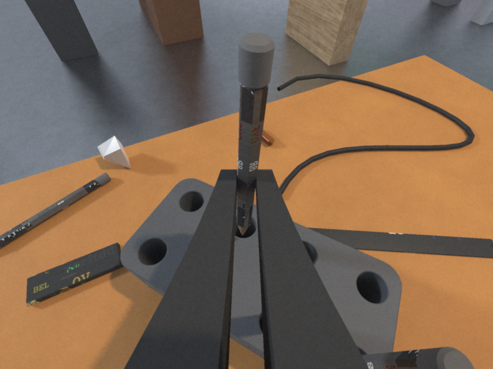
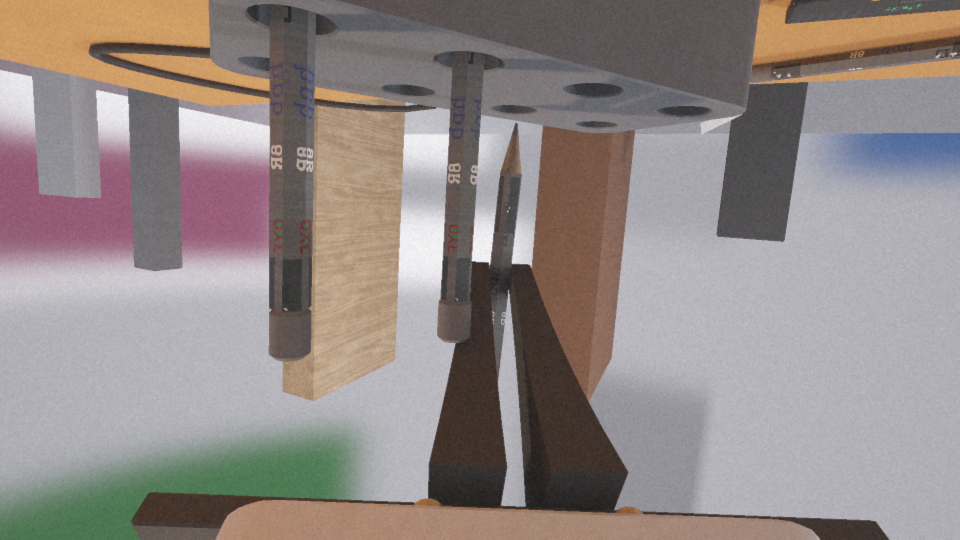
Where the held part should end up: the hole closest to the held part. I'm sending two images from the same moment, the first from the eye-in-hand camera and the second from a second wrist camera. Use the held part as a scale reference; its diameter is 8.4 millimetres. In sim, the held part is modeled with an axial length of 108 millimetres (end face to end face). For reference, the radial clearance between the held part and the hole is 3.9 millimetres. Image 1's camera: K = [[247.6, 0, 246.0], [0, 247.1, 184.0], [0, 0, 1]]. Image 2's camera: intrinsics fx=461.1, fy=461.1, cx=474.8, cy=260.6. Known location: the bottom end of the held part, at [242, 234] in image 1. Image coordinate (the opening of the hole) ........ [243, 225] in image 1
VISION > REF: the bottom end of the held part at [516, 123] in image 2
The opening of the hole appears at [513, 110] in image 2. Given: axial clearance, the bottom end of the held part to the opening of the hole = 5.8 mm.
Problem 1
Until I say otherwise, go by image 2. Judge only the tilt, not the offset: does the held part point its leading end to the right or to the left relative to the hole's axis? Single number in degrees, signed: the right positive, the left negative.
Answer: +2
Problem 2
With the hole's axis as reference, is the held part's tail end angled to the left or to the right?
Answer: left
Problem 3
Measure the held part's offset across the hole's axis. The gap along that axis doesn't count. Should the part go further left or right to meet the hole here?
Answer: left
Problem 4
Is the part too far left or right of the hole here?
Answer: right
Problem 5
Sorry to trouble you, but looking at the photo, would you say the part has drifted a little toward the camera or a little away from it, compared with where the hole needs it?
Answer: toward
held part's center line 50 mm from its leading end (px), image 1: [246, 185]
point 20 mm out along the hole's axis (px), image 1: [243, 209]
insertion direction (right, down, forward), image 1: [0.00, 0.59, 0.81]
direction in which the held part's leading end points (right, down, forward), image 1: [-0.04, 0.58, 0.81]
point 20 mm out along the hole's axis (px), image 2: [509, 167]
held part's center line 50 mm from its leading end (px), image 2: [499, 270]
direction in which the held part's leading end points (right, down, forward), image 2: [0.10, -0.99, -0.11]
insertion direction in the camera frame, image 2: [0.06, -0.99, -0.13]
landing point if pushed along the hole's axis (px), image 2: [517, 105]
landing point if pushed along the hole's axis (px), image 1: [242, 238]
